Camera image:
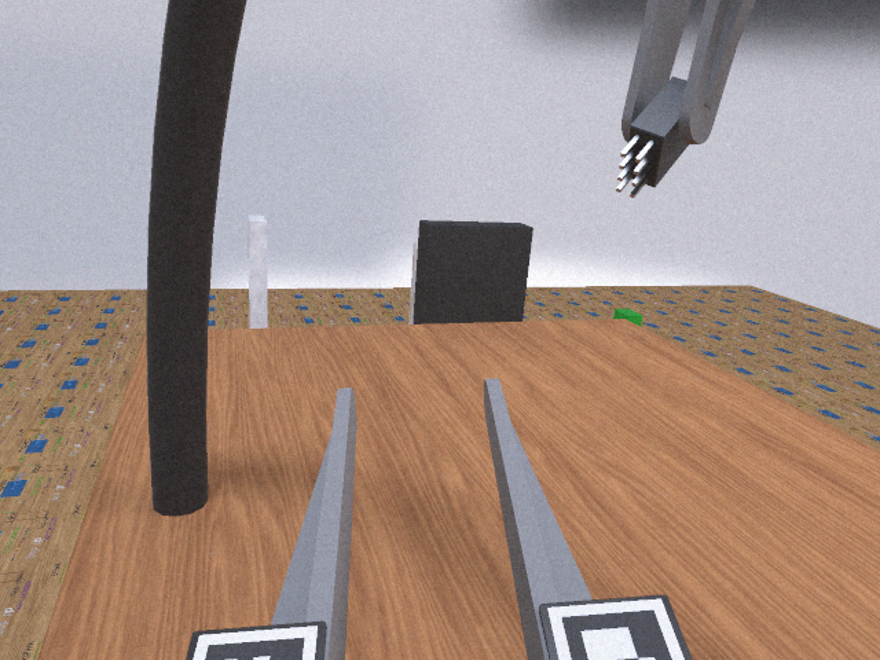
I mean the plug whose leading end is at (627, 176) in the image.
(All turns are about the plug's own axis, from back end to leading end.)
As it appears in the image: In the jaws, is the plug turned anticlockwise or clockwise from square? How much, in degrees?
24° clockwise
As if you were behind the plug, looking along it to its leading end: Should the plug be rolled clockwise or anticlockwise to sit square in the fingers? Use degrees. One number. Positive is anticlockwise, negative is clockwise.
-24
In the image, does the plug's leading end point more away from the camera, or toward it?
toward
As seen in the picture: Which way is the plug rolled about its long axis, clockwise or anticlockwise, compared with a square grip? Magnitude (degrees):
24° clockwise
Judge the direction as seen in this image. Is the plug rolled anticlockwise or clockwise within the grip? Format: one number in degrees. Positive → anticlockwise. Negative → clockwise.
-24
